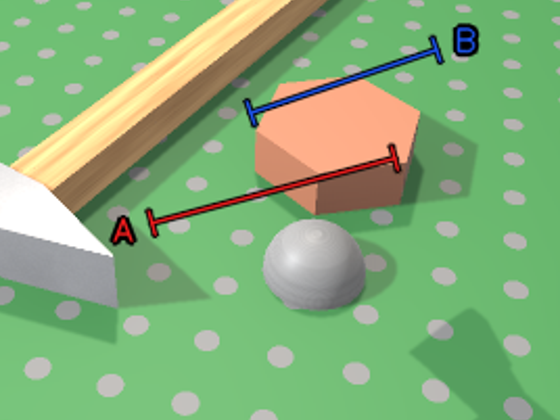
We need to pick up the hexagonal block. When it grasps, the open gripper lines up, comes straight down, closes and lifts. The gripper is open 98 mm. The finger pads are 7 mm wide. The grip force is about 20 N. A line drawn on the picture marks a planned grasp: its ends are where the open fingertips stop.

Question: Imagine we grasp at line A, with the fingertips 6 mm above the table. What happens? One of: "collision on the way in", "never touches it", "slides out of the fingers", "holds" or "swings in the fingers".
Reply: collision on the way in
